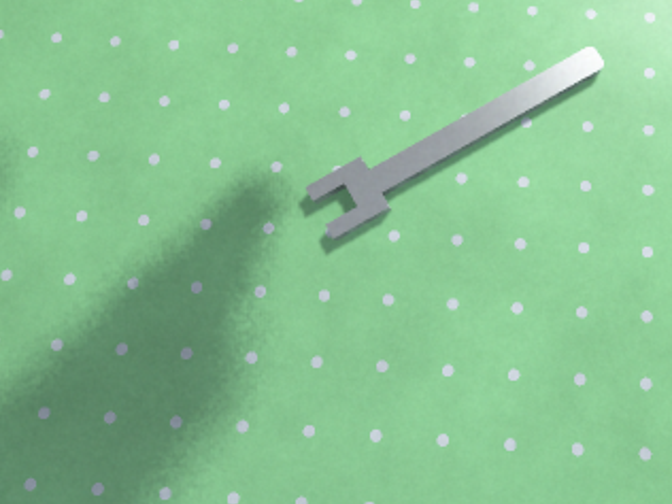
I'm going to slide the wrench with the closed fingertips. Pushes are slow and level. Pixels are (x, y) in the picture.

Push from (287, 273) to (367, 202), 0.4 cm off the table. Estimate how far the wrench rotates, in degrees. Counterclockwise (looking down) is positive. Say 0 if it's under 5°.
0
